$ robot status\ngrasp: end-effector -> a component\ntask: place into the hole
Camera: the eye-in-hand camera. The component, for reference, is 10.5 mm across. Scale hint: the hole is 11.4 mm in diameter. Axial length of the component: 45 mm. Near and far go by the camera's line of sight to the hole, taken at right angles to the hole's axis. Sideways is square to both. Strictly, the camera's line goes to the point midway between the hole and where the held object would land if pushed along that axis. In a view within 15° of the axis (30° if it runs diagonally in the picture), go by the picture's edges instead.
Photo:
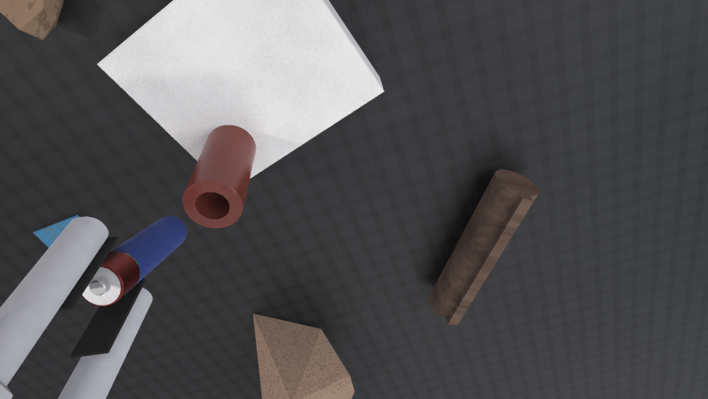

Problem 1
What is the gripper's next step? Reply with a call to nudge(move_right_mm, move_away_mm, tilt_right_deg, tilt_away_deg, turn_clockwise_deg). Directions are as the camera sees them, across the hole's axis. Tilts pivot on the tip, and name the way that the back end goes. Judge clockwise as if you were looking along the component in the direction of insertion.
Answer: nudge(9.6, -8.5, 12, 19, 0)
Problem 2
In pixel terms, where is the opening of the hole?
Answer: (212,205)
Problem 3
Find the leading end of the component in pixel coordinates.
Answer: (170,231)
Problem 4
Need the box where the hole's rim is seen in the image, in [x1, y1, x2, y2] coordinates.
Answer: [195, 192, 229, 219]
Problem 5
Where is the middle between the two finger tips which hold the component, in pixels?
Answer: (115,261)
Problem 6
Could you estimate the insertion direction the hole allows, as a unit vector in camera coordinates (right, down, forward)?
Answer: [-0.06, -0.57, 0.82]
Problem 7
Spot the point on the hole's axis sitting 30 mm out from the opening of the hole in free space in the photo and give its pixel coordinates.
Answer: (192,268)
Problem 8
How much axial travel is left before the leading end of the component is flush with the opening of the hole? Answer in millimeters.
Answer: 8.5 mm
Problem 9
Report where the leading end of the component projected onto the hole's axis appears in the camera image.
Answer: (207,221)
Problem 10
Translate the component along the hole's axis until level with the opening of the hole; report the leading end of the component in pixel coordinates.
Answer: (177,215)
